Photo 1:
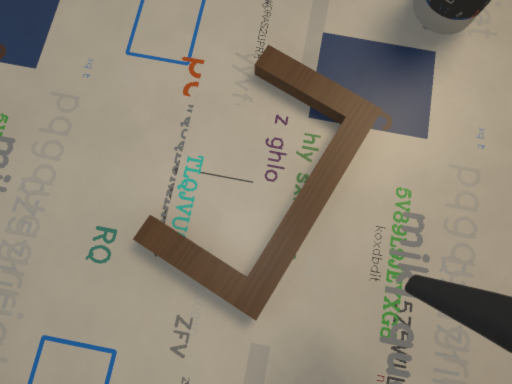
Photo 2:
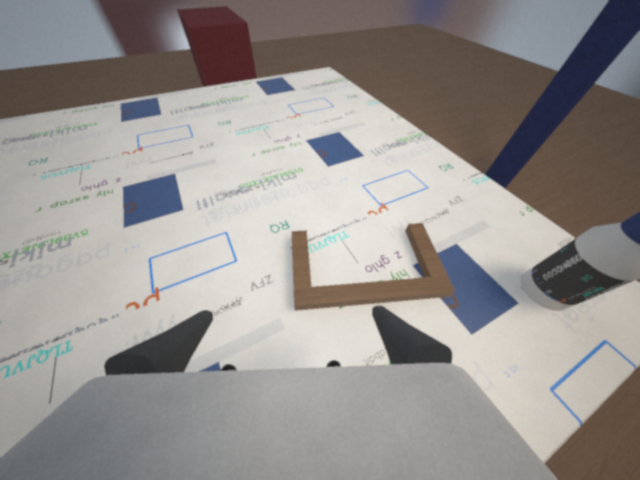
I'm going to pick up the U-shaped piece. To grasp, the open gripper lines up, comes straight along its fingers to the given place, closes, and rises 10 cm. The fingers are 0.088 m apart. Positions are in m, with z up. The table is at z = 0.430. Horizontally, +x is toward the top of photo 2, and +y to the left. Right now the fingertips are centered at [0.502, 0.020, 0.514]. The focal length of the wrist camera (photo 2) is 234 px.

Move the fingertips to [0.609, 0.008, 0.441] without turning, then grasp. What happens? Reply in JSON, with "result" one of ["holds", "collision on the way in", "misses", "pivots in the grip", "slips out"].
{"result": "holds"}

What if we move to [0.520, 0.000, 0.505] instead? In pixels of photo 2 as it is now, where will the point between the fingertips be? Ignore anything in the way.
[328, 290]

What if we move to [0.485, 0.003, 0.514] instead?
[325, 346]

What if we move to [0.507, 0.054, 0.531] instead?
[225, 291]

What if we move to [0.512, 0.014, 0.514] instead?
[306, 296]

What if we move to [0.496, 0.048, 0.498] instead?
[248, 332]

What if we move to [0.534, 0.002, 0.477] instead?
[323, 289]

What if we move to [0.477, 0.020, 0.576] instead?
[273, 324]
